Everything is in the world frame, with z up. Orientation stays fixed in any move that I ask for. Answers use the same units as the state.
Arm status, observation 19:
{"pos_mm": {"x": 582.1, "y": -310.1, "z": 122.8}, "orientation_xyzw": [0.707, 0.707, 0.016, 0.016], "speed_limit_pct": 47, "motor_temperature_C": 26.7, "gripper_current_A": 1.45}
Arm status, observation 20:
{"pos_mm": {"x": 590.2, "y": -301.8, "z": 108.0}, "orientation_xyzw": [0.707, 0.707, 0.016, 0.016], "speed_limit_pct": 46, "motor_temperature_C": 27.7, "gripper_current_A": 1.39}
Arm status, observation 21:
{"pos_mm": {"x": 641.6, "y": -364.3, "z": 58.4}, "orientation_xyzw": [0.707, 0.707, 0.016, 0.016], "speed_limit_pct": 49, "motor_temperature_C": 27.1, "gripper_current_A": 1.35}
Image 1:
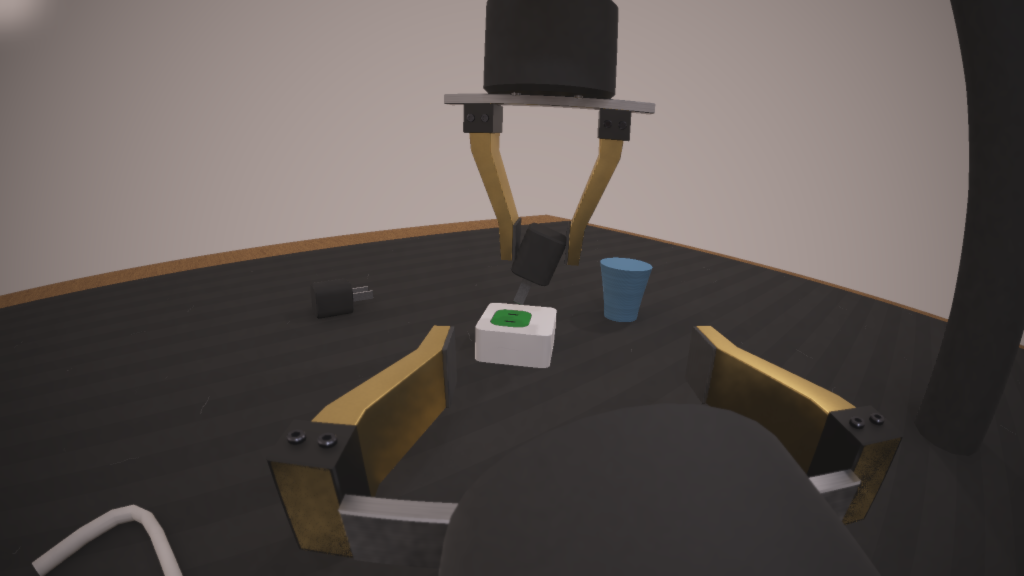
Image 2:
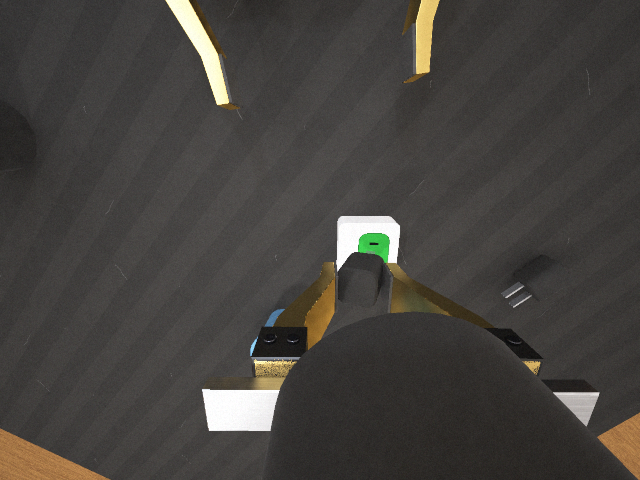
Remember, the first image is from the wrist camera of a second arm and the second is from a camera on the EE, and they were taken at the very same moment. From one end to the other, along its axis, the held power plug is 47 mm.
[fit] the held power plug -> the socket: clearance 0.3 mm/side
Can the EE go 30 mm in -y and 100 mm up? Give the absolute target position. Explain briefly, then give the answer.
Now at {"x": 641.6, "y": -364.3, "z": 58.4}
Move by {"x": 0.0, "y": -30.0, "z": 100.0}
x: 641.6 + 0.0 = 641.6
y: -364.3 - 30.0 = -394.3
z: 58.4 + 100.0 = 158.4
Answer: {"x": 641.6, "y": -394.3, "z": 158.4}
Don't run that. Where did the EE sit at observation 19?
{"x": 582.1, "y": -310.1, "z": 122.8}
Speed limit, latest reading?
49%
